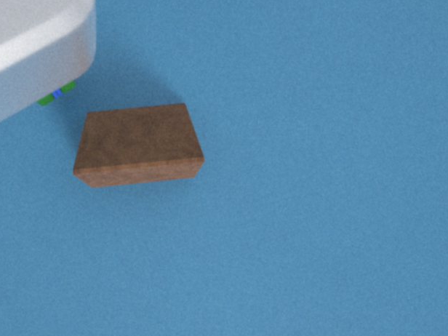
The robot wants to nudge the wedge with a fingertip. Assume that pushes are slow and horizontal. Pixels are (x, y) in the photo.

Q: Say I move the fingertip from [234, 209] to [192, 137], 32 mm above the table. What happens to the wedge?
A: It slides, and turns counterclockwise by about 30° (seen from above).
